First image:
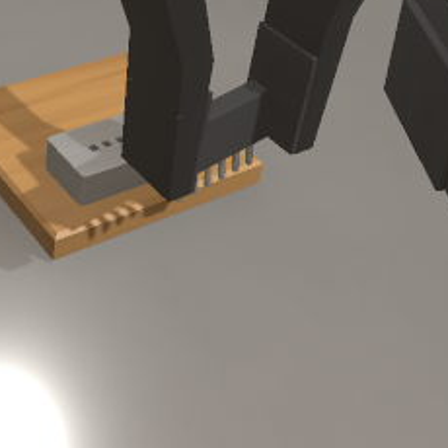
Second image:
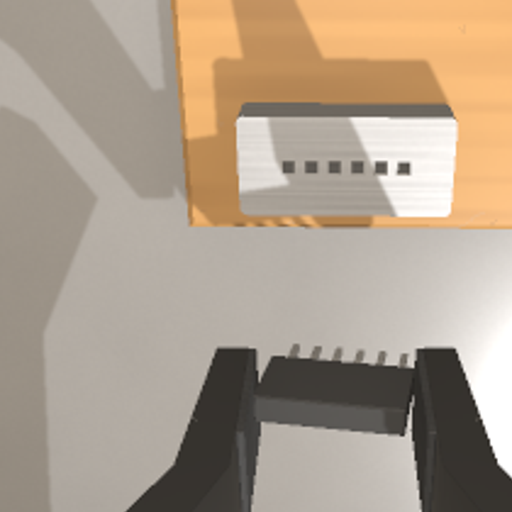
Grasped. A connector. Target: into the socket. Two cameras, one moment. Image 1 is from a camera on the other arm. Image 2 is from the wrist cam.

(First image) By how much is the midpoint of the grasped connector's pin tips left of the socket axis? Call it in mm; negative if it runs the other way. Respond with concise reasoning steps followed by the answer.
Leading end at (214, 181), socket at (126, 136)
Gap along the axis ≈ 7.5 mm
Pushed straight in, it lands at (208, 210)
Its miss has a component of 92.9 px right
Scale that way ≈ 4.76 px/mm
Offset = 92.9 / 4.76 = 19.5 mm
Answer: -19.5

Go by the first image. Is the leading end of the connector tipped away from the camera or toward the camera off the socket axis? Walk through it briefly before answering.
If it were straight, the connector would be seen about 52° from end-on
It's seen about 46° from end-on
Its rear end leans 52 - 46 = 6° toward the camera, so its leading end points away from the camera
Answer: Away

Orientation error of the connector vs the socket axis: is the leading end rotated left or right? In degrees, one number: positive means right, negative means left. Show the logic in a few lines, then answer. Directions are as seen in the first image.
Leading end at (214, 181)
10 mm back along its center line: (215, 144)
If it were straight, that would be at (222, 141)
The difference has a component of 7.0 px left
At about 5.27 px/mm, that's 7.0 / 5.27 = 1.3 mm
Its rear end leans asin(1.3 / 10) = 7° that way, so its leading end points right
Answer: 7

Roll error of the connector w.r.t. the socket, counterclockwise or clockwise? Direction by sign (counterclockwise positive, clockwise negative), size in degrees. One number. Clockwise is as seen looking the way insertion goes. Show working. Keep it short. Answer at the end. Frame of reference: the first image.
Across its leading end, its midline runs from (177, 201) to (250, 162)
Matched to the socket, that would run from (177, 201) to (250, 162)
So it's rolled about 0°
Answer: 0

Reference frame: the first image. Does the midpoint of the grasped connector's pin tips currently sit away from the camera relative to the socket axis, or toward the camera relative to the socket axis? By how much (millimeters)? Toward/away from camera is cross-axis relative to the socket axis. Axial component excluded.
Toward, 19.6 mm

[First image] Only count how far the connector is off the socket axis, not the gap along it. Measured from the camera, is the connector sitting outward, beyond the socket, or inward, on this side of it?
Inward
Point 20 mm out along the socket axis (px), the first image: (137, 61)
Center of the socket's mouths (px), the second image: (346, 168)
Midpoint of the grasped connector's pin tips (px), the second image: (350, 351)
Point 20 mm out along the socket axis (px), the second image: (347, 216)
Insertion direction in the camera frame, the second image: [0.00, -0.52, 0.85]
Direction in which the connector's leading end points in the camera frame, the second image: [0.17, -0.51, 0.84]
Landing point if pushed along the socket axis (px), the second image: (349, 329)

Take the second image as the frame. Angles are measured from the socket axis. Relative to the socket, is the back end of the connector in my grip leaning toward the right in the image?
No

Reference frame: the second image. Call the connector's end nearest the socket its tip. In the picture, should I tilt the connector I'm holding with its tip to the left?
Yes
